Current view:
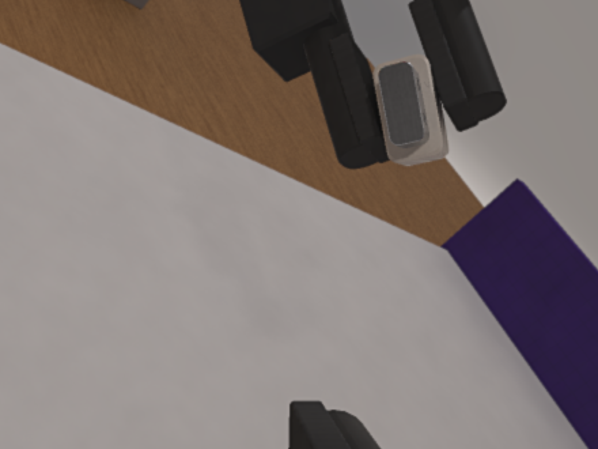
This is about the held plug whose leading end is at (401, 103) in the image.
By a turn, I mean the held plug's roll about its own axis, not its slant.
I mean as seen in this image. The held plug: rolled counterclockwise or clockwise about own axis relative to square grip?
clockwise
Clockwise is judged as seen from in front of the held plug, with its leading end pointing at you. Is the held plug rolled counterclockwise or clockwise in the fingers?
clockwise
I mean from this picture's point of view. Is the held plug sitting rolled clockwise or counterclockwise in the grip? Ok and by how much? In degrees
clockwise, 9°
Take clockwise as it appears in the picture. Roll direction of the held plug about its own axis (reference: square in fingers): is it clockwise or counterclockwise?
clockwise
